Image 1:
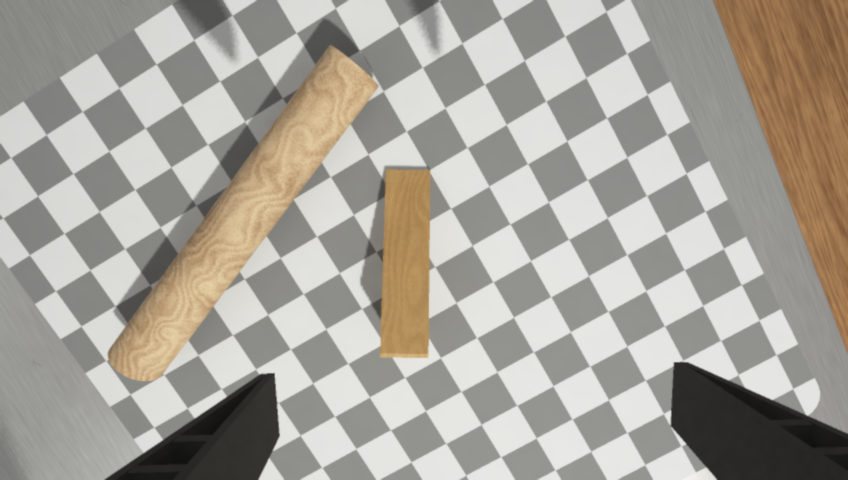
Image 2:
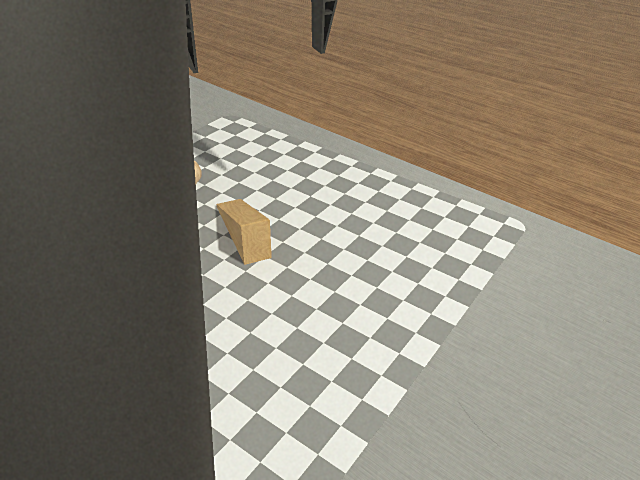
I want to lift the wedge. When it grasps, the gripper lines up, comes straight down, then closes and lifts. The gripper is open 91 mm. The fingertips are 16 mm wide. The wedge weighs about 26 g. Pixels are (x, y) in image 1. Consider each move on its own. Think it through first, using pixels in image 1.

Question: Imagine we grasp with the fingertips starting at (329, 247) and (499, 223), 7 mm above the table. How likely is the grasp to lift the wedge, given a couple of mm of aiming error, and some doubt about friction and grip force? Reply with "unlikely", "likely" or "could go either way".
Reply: Way in: clear.
The fingers overlap it by 14 mm from their tips.
Width at the pads: 26 mm
Once gripped, the pads press on it head-on.
Weight: about 26 g
Center of mass: (406, 280), 22 mm horizontally from the middle of where it's gripped
The pads can hold that.
Answer: likely

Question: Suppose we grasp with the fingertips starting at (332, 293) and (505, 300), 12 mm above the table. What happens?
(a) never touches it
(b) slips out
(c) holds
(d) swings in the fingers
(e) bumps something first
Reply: Way in: clear.
The fingers overlap it by 21 mm from their tips.
Width at the pads: 23 mm
Once gripped, the pads press on it head-on.
Weight: about 26 g
Center of mass: (406, 280), 9 mm horizontally from the middle of where it's gripped
The pads can hold that.
Answer: c

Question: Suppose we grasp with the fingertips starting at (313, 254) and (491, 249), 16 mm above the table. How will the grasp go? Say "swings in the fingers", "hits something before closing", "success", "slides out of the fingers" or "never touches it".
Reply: Way in: clear.
The fingers overlap it by 8 mm from their tips.
Width at the pads: 23 mm
Once gripped, the pads press on it head-on.
Weight: about 26 g
Center of mass: (406, 280), 15 mm horizontally from the middle of where it's gripped
The pads can hold that.
Answer: success

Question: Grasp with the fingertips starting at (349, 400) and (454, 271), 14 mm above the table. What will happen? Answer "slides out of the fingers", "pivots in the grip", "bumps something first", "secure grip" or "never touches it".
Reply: Way in: clear.
The fingers overlap it by 24 mm from their tips.
They meet a corner or a slope.
That's too steep for friction to hold.
Answer: slides out of the fingers

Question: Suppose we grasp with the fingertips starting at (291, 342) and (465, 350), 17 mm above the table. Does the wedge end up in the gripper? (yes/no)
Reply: Way in: clear.
The fingers overlap it by 21 mm from their tips.
Width at the pads: 23 mm
Once gripped, the pads press on it head-on.
Weight: about 26 g
Center of mass: (406, 280), 31 mm horizontally from the middle of where it's gripped
The pads can hold that.
Answer: yes

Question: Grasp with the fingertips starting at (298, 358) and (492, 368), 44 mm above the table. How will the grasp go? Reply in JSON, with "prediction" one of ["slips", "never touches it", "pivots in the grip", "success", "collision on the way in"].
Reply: Way in: clear.
Between the pads: nothing. They close 5 mm short of it.
Answer: {"prediction": "never touches it"}
